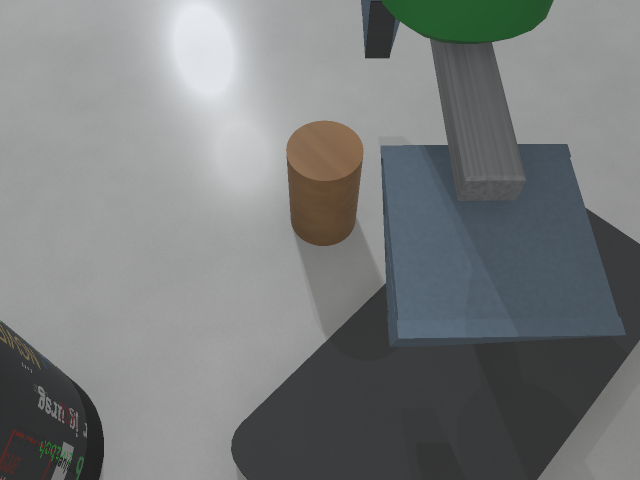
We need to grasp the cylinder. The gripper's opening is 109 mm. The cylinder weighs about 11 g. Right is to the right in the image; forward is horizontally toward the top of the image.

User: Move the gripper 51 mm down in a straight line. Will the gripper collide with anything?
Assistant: Yes
